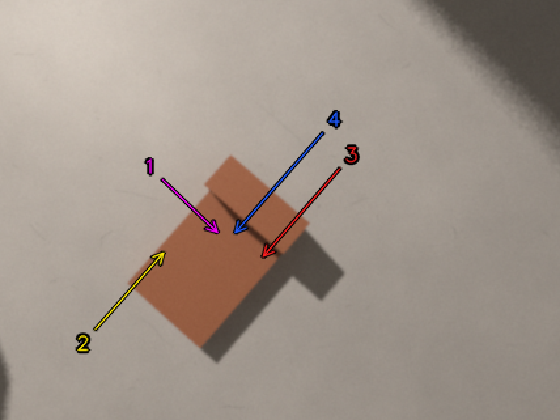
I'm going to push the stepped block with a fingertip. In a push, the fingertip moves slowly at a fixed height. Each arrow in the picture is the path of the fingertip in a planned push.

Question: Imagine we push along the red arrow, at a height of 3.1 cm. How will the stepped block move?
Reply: It slides, and turns clockwise by about 20° (seen from above).
